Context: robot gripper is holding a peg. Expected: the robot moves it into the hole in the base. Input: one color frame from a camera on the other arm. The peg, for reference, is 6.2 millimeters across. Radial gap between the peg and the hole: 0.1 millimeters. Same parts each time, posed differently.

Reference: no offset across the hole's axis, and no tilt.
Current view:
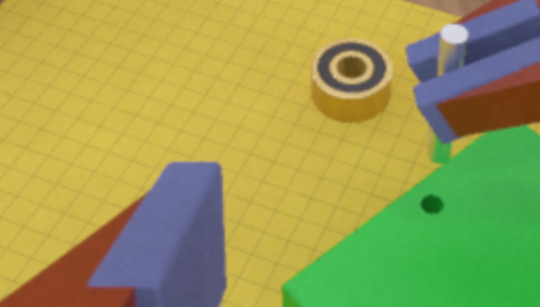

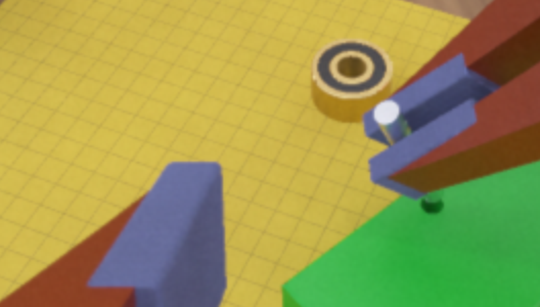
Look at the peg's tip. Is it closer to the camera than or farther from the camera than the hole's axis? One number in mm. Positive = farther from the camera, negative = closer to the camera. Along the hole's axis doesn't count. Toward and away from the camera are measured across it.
1
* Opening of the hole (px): (432, 204)
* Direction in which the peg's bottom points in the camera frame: [0.28, 0.56, 0.78]
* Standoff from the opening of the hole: 4 mm

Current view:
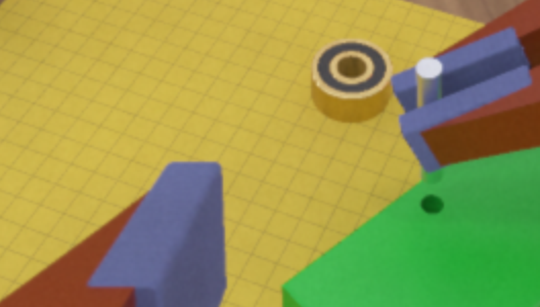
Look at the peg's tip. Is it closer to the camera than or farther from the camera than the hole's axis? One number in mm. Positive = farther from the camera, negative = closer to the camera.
3
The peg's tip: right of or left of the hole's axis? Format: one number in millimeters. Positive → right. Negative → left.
-1
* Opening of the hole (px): (432, 204)
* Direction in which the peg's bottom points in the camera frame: [0.04, 0.68, 0.73]
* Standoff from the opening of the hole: 9 mm

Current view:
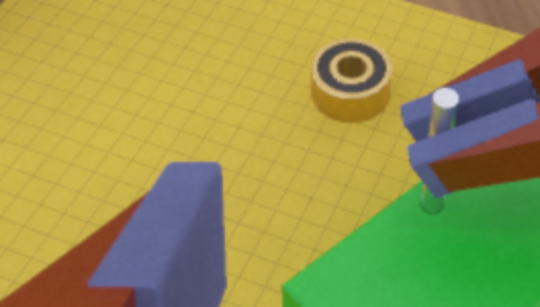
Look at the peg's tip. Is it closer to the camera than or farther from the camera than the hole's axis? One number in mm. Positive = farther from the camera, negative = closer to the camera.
0
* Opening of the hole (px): (432, 204)
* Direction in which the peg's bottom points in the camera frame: [-0.05, 0.71, 0.70]
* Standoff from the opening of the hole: 0 mm

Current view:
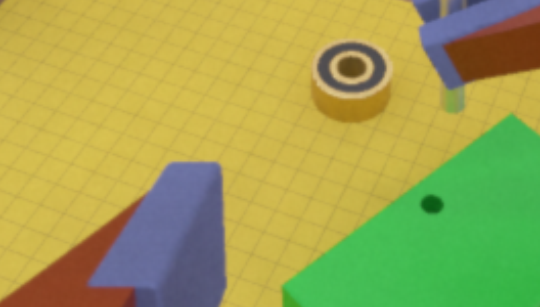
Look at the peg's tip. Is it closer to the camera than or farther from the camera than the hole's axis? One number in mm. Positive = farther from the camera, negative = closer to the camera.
0
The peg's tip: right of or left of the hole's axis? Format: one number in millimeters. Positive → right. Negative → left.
2
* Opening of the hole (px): (432, 204)
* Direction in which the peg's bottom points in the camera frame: [0.03, 0.72, 0.70]
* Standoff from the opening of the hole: 43 mm

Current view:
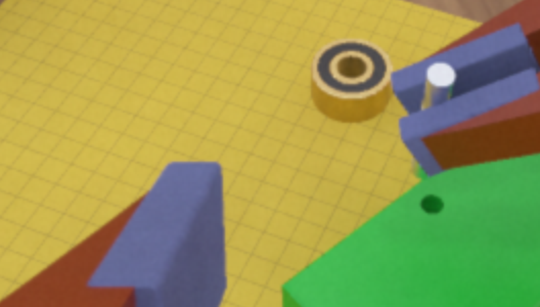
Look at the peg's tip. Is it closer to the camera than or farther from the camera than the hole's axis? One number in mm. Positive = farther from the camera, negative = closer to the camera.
-3
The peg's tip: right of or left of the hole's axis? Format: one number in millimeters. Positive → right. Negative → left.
-4
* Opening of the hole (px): (432, 204)
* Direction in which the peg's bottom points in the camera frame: [-0.07, 0.60, 0.80]
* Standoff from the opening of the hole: 19 mm

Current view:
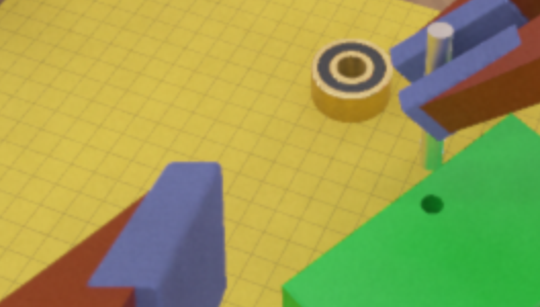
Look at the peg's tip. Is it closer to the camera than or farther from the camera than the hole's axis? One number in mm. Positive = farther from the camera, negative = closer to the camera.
3
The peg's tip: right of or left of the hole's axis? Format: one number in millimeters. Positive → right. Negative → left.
-2
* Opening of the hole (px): (432, 204)
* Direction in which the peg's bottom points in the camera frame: [-0.03, 0.80, 0.60]
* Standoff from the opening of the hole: 15 mm

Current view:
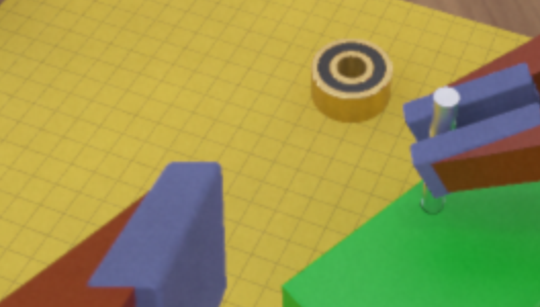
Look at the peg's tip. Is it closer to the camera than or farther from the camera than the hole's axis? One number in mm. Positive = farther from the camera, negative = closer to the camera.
0
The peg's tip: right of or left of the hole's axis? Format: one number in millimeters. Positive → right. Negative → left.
0
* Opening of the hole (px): (432, 204)
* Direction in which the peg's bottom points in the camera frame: [-0.05, 0.71, 0.70]
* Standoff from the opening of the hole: 0 mm
